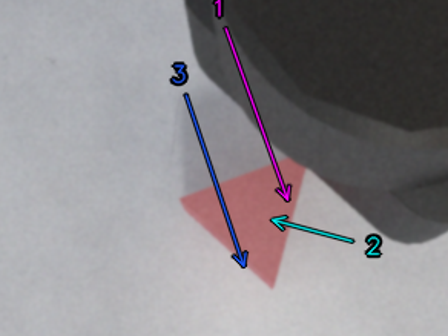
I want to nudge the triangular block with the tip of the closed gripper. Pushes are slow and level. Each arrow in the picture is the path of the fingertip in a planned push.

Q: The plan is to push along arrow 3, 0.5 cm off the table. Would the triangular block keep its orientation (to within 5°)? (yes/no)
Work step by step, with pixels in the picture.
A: The push goes from (186, 94) to (243, 265).
In the picture, it goes mostly down.
The center of mass is at (254, 216).
The push's line passes left of the center of mass.
Pushing down, left of the center of mass, turns it counterclockwise.
Answer: no
